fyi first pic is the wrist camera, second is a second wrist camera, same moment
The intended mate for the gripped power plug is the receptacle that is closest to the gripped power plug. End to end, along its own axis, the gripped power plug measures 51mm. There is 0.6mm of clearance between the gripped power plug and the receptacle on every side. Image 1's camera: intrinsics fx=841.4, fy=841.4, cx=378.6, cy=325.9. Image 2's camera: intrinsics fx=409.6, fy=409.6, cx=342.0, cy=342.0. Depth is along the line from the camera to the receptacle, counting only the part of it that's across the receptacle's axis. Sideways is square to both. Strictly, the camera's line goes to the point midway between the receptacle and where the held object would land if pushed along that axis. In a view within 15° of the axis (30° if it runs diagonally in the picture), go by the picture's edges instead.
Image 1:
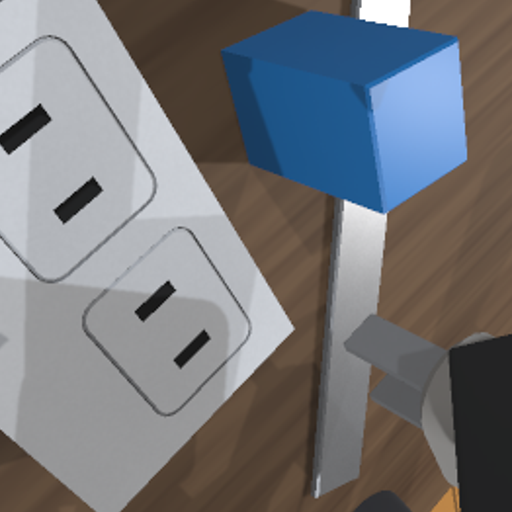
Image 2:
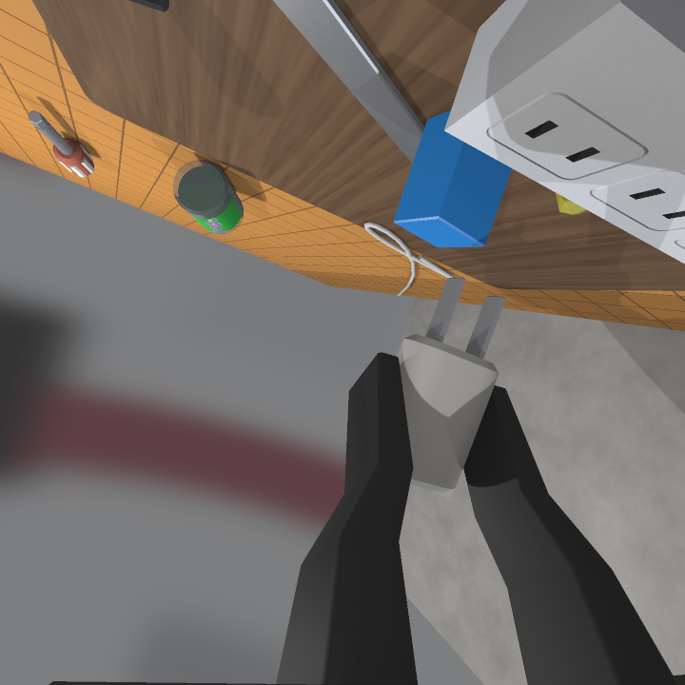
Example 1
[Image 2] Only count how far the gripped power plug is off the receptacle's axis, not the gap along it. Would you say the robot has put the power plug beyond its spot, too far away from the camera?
Yes
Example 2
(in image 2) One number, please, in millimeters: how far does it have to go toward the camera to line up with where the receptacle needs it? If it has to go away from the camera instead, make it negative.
+9 mm
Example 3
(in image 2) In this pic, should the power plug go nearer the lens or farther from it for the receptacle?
Nearer
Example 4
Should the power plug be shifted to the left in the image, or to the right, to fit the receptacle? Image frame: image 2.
It should be shifted to the right.
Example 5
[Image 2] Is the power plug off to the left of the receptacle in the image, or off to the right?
It's off to the left.
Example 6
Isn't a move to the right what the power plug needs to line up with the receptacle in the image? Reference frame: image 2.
Yes
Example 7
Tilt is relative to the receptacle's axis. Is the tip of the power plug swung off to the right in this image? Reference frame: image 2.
Yes.
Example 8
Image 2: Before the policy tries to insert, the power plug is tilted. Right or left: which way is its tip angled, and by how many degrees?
Right, 1.7 degrees
